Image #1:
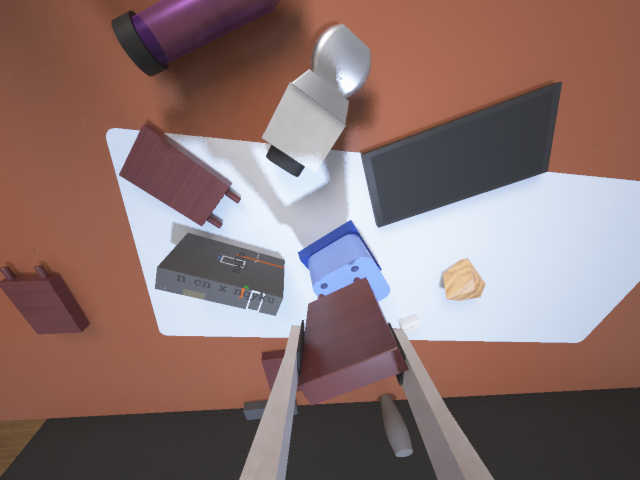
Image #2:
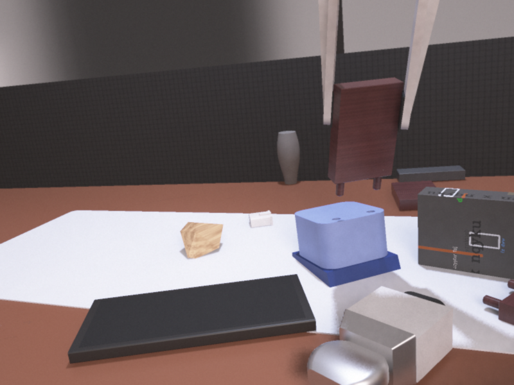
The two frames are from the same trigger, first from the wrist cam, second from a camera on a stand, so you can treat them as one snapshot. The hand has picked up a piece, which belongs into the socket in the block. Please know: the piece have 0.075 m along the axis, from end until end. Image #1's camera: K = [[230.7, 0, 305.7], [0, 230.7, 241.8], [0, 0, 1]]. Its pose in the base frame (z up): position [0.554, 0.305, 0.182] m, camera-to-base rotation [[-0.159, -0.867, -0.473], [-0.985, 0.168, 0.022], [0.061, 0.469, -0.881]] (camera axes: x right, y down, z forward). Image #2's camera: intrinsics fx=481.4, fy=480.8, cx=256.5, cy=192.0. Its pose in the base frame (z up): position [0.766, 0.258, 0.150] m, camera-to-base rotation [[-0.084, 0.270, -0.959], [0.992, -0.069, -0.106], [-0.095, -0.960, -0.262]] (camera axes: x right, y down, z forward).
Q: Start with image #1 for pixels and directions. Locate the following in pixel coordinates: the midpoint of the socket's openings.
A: [339, 277]
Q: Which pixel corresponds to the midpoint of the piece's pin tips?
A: [338, 288]
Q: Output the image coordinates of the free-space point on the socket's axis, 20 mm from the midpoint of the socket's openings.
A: [346, 296]
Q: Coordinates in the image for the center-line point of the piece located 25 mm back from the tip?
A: [341, 308]
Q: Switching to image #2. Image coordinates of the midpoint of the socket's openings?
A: [353, 215]
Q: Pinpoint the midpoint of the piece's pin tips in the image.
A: [358, 191]
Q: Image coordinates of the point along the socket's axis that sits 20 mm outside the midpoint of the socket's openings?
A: [350, 187]
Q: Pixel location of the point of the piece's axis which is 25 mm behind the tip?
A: [361, 158]
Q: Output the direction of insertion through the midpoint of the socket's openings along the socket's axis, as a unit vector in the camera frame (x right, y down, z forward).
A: [0.13, 0.98, 0.16]
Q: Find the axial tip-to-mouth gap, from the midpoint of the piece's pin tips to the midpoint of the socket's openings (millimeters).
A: 17.5
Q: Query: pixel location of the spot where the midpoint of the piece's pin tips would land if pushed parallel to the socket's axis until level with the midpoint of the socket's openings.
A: [360, 216]
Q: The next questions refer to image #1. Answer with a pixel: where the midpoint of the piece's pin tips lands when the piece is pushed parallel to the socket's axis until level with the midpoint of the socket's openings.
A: [333, 272]
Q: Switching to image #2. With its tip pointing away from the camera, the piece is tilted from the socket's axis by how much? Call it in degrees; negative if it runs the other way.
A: 19.2
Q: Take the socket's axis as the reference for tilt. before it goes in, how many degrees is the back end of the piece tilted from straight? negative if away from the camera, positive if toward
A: +19.2°
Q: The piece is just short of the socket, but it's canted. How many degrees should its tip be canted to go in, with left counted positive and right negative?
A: -9.5°
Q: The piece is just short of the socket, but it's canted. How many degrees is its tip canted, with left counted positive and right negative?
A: +9.5°
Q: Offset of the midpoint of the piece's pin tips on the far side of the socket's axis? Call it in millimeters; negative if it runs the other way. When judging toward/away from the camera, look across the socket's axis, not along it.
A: -6.3
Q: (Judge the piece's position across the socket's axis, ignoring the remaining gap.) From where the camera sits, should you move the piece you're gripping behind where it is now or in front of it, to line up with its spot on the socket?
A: Behind
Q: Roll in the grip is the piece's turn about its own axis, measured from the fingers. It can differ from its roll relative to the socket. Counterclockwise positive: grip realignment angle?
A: -28.1°
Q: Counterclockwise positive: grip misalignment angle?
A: +28.1°
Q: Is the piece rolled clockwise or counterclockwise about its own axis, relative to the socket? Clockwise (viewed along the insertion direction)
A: clockwise
